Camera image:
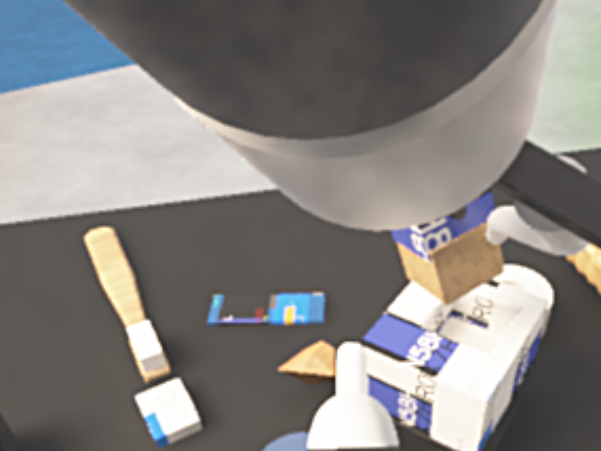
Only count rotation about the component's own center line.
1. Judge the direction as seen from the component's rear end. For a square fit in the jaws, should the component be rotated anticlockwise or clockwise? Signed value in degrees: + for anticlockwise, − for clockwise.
28

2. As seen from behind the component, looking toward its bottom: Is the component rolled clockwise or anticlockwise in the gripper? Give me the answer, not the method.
Clockwise

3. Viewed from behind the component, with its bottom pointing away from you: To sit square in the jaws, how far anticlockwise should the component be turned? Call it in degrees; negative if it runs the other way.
28

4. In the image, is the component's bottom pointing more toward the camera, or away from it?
Away
